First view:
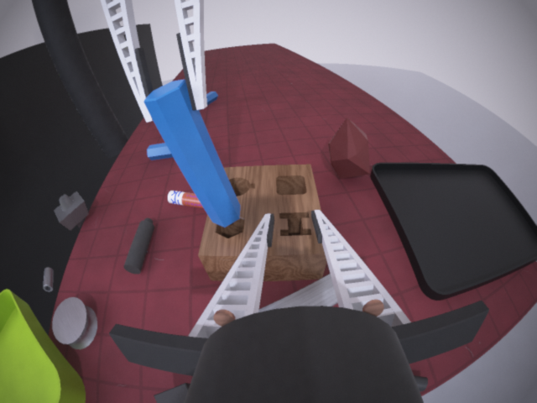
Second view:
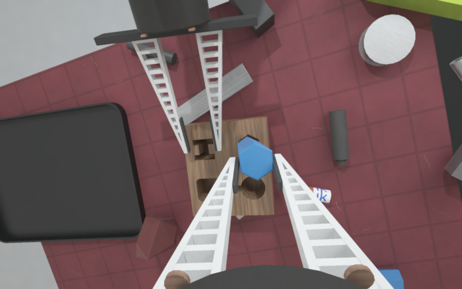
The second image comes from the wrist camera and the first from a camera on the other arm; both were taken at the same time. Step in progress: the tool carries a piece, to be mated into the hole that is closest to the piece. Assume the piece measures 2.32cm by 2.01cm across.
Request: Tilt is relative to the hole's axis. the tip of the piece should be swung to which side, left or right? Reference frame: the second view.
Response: right
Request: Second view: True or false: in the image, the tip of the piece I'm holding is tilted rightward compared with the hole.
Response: False
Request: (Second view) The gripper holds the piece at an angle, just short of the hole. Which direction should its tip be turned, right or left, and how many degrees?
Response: Right, 9 degrees
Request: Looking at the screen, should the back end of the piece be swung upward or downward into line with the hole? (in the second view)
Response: downward
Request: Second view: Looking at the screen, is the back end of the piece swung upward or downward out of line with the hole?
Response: upward
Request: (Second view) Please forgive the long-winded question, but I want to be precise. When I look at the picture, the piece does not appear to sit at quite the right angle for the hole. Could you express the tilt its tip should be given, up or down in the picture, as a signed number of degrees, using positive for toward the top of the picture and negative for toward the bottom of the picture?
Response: +5°
